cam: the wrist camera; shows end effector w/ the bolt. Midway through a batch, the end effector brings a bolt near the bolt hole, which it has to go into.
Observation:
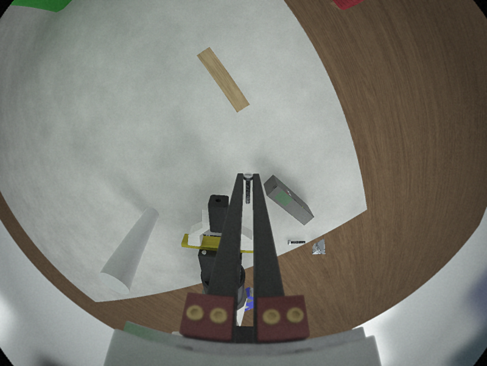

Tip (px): (247, 202)
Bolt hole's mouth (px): (218, 199)
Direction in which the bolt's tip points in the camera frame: [0.00, 0.85, 0.53]
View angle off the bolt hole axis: 53°
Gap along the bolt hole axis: 0.2 mm
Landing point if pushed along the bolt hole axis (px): (247, 203)
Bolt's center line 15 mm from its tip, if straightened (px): (248, 188)

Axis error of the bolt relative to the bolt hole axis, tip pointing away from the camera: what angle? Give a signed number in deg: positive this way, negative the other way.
0

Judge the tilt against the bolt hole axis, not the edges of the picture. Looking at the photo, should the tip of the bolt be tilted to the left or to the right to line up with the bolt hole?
To the left.

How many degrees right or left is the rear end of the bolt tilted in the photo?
3° left.

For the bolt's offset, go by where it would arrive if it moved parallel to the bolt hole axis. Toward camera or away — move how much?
3.5 mm away from the camera.

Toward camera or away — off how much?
3.5 mm toward the camera.
